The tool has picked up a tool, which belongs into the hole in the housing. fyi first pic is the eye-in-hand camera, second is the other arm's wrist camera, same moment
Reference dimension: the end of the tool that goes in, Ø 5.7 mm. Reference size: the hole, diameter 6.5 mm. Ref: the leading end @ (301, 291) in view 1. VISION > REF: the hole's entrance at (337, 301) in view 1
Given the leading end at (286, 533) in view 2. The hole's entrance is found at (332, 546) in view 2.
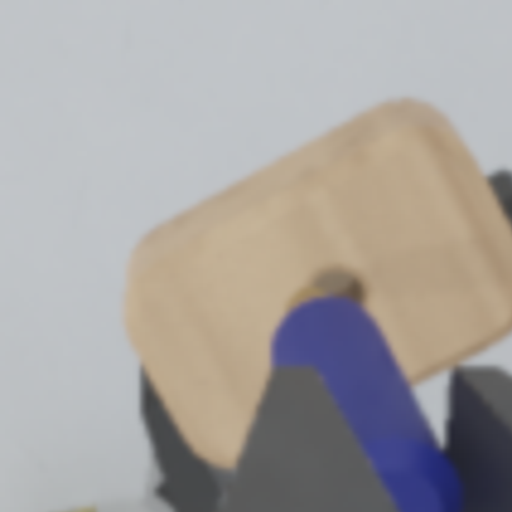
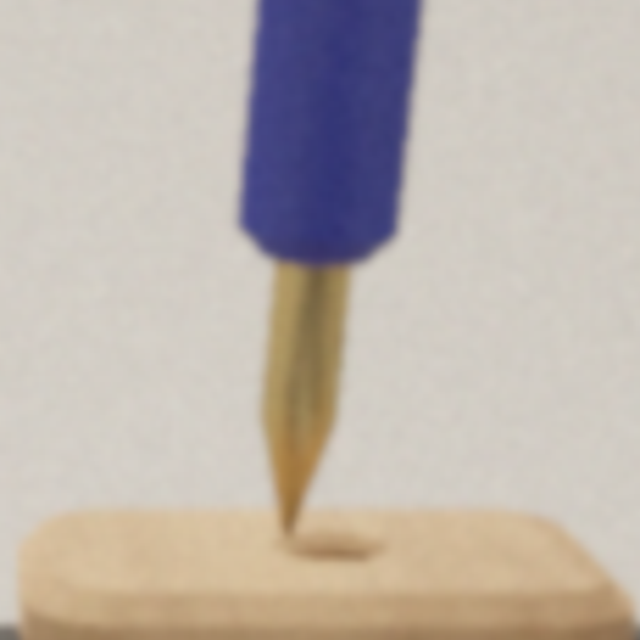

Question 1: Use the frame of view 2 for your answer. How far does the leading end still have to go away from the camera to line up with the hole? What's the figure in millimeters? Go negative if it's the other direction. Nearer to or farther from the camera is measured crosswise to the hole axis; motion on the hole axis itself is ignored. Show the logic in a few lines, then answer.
View 2: leading end at (286, 533), hole at (332, 546)
View 1: leading end at (301, 291), hole at (337, 301)
Let g be the gap along the axis, d the offset away from view 2's camera, and s the offset to the right in view 2
s ≈ -3.3 mm
In view 2 it looks 0.8 mm out along the axis: 0.97 g + 0.25 d = 0.8
In view 1 it looks -2.1 mm out along the axis: 0.29 g - 0.96 d - 0.04 s = -2.1
Solving: g = 0.2 mm, d = 2.4 mm
Answer: -2.4
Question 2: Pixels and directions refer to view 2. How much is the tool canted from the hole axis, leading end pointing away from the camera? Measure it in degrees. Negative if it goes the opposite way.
1
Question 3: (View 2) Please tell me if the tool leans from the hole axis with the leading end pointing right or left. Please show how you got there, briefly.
Leading end at (286, 533)
30 mm back along its center line: (328, 109)
If it were straight, that would be at (307, 107)
The difference has a component of 21.6 px right
At about 14.71 px/mm, that's 21.6 / 14.71 = 1.5 mm
Its back end leans asin(1.5 / 30) = 3° that way, so its leading end points left
Answer: left
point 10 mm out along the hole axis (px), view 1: (344, 328)
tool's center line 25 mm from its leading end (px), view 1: (331, 361)
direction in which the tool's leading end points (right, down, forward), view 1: [0.01, -0.36, 0.93]
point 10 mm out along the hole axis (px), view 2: (339, 407)
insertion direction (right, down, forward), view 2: [0.00, 0.95, 0.31]
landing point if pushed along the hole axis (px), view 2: (286, 536)
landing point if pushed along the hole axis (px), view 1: (301, 291)
